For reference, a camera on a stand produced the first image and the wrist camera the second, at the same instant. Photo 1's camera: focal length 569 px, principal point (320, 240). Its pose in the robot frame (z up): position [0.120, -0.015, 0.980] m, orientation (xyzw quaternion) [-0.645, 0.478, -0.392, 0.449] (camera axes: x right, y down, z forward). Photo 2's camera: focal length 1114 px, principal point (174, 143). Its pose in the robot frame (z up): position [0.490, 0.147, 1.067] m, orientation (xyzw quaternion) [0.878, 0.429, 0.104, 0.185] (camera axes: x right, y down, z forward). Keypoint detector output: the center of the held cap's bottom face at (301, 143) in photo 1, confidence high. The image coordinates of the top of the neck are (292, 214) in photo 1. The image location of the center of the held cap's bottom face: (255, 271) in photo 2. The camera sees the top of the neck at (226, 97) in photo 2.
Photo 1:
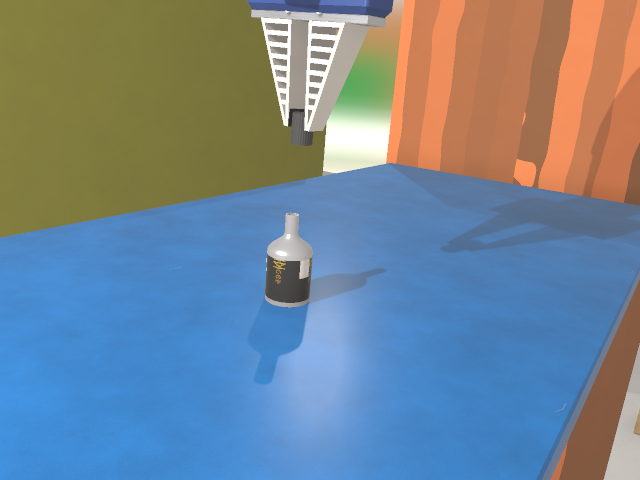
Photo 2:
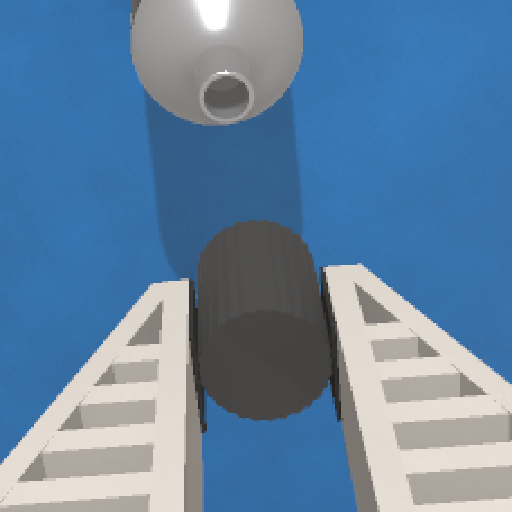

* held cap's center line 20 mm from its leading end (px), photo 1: (303, 118)
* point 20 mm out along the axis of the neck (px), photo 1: (294, 190)
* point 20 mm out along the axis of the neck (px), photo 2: (233, 139)
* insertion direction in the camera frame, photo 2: [-0.02, -0.41, 0.91]
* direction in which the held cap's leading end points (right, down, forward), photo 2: [0.01, -0.42, 0.91]
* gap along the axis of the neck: 0.059 m
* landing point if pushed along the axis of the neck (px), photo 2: (229, 119)
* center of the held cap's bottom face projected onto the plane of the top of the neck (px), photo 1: (296, 213)

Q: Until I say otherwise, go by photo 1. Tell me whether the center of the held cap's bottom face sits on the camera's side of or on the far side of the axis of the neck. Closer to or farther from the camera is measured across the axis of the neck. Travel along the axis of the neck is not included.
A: far side

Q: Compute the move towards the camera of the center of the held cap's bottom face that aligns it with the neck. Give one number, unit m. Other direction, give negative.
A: 0.003

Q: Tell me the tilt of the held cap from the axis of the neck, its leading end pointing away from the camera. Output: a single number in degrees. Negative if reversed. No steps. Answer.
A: 2

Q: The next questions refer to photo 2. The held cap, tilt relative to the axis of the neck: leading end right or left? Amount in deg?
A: right, 2°

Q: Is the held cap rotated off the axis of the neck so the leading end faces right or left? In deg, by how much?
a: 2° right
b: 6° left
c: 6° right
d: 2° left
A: a
